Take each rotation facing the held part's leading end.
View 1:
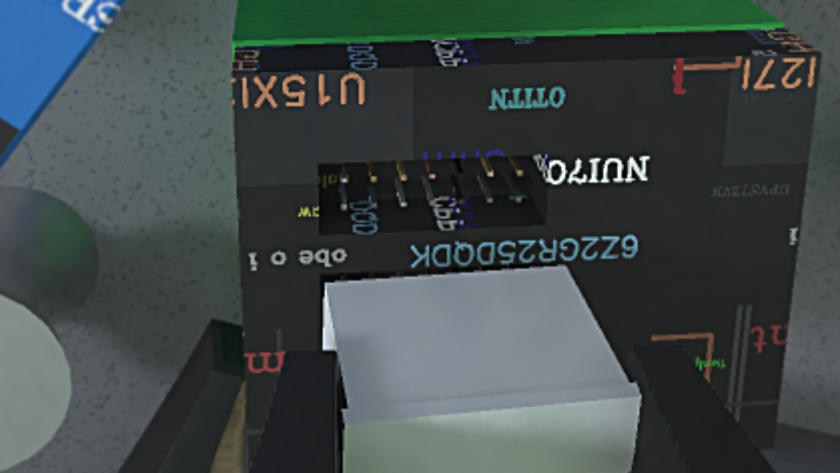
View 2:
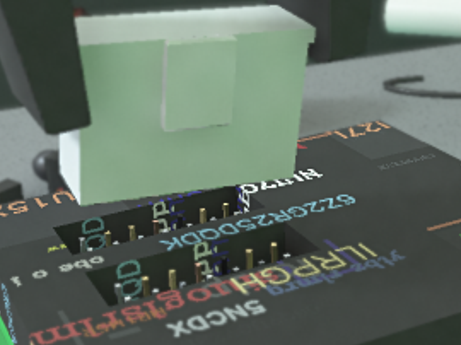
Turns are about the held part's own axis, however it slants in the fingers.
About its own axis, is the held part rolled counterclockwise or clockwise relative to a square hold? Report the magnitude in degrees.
counterclockwise, 2.8°
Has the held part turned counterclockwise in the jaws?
yes
